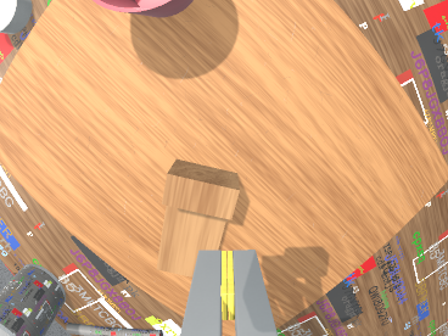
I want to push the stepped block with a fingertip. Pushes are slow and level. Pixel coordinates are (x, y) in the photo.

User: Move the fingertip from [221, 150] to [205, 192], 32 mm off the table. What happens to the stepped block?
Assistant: It slides along with almost no turn.
